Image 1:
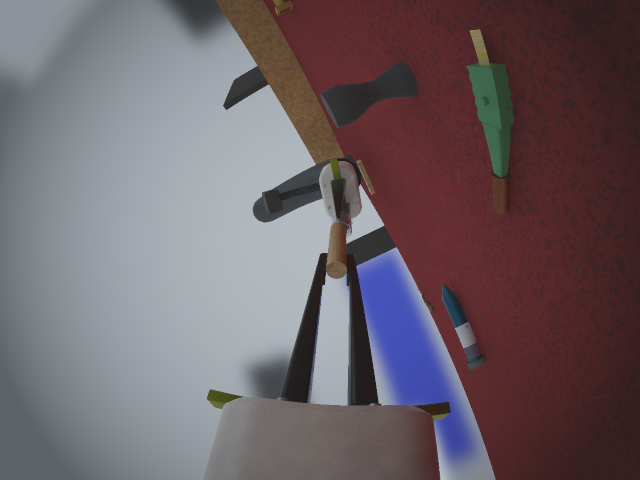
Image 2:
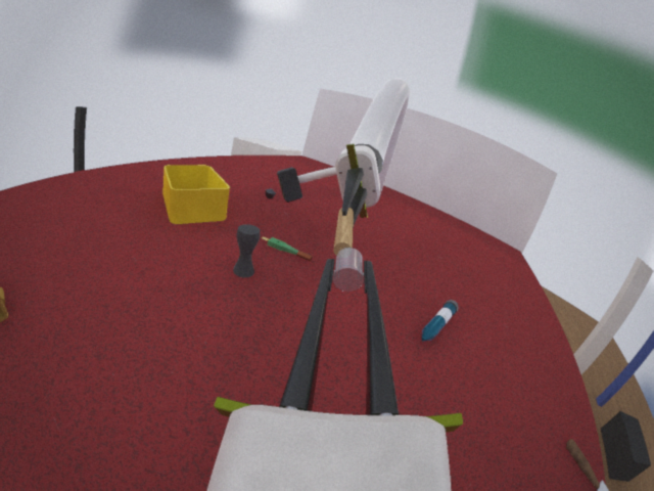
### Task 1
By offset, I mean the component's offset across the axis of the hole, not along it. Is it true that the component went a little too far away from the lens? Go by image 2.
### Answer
No

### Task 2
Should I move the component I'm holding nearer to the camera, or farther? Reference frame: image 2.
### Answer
I should move it farther.

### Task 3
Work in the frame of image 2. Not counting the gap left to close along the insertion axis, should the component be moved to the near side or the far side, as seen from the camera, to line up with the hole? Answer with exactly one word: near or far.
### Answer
far

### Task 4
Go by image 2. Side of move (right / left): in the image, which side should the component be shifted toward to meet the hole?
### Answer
Right

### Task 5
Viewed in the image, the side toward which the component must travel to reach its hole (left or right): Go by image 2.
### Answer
Right
